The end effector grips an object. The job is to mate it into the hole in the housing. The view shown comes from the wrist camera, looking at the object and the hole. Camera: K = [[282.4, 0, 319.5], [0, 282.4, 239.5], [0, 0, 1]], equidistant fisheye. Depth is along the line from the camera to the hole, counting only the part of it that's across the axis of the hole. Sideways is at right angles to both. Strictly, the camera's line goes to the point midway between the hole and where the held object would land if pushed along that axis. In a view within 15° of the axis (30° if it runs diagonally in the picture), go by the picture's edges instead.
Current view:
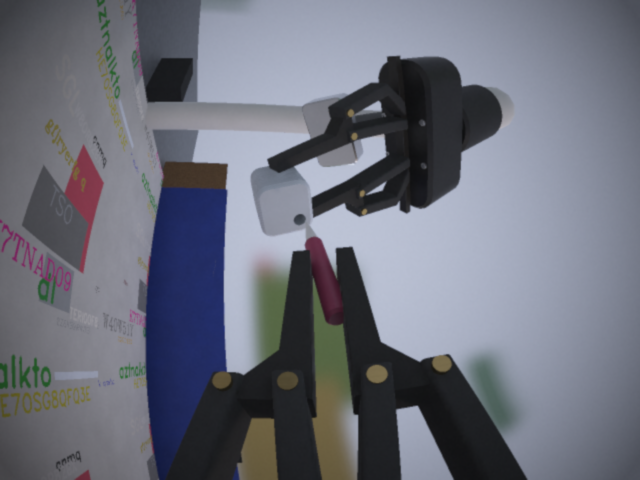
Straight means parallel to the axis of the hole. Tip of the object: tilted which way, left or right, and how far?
6° to the right

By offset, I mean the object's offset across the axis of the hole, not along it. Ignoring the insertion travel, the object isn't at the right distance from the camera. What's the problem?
It's too close to the camera.

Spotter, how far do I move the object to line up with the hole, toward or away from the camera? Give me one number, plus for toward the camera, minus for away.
-5.8 mm

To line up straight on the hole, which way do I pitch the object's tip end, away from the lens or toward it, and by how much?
Toward the lens, 4°
